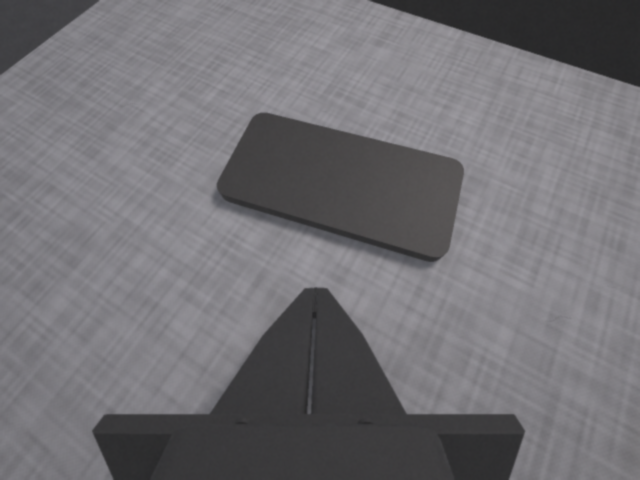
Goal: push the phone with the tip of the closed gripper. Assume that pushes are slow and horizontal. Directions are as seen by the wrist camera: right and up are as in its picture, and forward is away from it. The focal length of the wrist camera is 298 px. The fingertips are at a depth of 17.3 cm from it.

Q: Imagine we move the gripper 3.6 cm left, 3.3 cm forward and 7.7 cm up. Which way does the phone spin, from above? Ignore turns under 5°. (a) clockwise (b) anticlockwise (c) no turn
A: a
